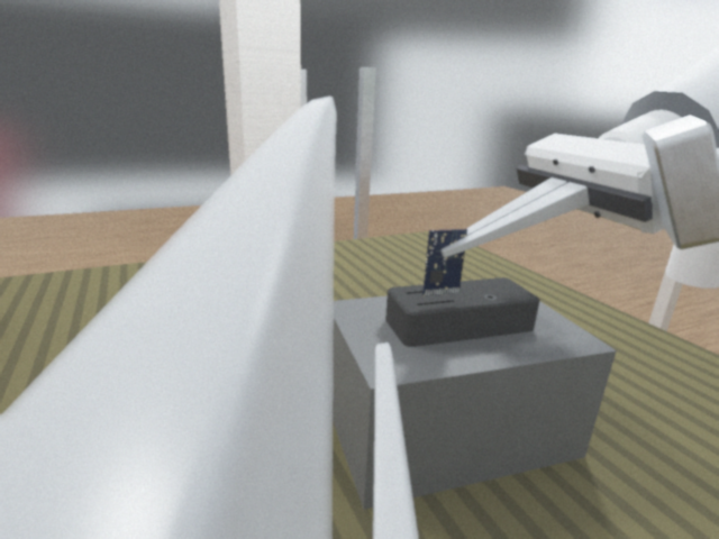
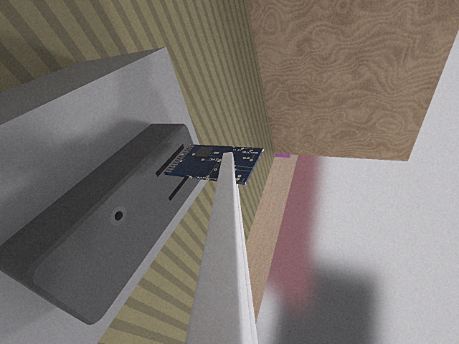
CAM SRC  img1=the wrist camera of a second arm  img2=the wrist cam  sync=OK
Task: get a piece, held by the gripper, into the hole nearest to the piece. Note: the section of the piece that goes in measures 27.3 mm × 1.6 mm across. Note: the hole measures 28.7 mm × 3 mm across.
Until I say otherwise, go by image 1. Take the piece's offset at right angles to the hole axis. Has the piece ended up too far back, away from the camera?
No

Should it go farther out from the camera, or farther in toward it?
Farther out from the camera, 1.5 mm.

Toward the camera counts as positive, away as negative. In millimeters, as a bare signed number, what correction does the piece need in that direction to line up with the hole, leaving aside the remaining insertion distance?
-1.5

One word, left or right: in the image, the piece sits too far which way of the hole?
right
